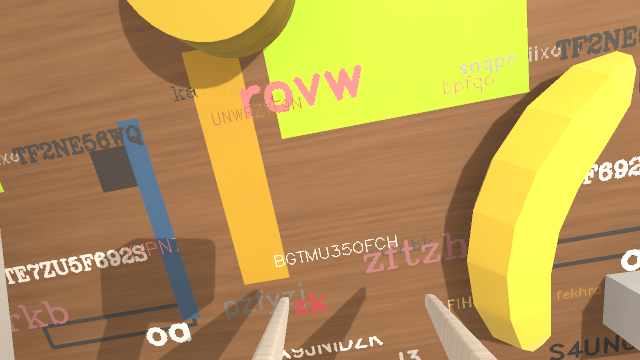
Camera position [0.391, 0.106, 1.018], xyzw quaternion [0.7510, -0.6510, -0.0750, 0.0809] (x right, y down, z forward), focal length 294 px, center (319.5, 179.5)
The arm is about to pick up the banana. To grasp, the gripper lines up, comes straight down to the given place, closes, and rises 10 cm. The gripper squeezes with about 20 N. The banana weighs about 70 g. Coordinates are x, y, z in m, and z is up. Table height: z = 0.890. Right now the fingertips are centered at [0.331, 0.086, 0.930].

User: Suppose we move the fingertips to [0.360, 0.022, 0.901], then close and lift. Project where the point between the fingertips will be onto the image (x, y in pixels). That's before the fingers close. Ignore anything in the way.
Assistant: [510, 216]

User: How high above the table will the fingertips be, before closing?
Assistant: 0.011 m

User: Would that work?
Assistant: Yes

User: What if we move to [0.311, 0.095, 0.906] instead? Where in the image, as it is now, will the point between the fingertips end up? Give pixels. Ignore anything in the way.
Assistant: [321, 306]

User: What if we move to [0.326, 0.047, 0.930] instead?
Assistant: [463, 330]

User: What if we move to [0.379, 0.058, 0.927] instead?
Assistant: [469, 175]
